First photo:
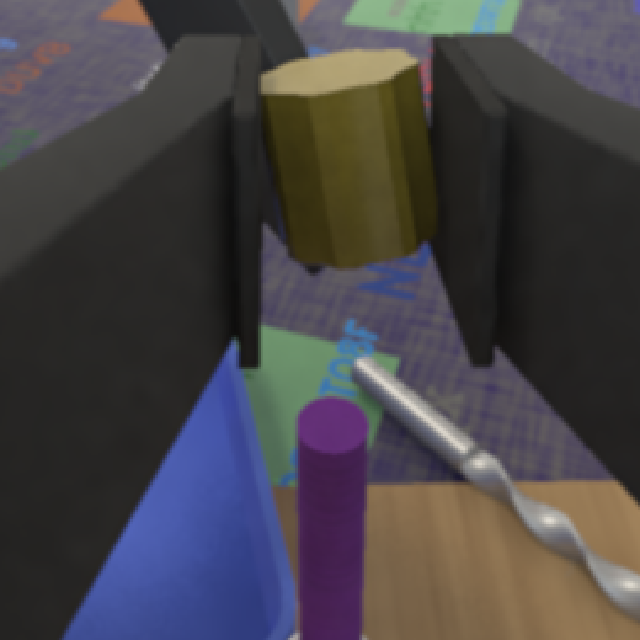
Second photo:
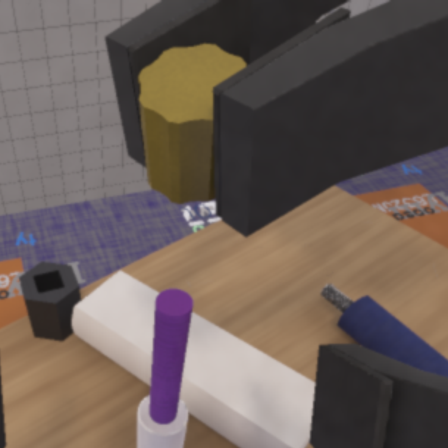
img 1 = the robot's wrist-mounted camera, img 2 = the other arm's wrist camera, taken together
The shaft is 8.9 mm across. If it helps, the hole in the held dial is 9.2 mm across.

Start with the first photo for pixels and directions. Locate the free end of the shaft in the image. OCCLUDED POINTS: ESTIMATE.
(332, 424)
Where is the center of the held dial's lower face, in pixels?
(361, 234)
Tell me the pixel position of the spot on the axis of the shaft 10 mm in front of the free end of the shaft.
(332, 362)
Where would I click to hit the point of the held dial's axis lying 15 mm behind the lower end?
(338, 97)
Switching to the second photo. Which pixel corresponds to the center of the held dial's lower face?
(191, 169)
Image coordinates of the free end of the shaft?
(174, 301)
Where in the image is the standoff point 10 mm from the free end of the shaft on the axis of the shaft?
(177, 269)
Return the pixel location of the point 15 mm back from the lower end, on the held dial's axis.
(192, 98)
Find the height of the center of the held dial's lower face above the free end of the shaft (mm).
30.9 mm
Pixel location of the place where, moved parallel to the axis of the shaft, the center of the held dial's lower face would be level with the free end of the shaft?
(178, 289)
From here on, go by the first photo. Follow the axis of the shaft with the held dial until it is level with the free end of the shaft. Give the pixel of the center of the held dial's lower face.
(356, 446)
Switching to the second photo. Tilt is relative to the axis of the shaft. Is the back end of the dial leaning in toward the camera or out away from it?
toward
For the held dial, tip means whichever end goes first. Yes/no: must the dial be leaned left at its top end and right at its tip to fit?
no
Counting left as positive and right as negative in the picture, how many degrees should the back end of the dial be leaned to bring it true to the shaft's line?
-4°
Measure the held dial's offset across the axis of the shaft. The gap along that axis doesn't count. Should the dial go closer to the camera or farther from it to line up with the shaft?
Closer
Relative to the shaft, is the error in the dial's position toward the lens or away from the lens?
Away from the lens
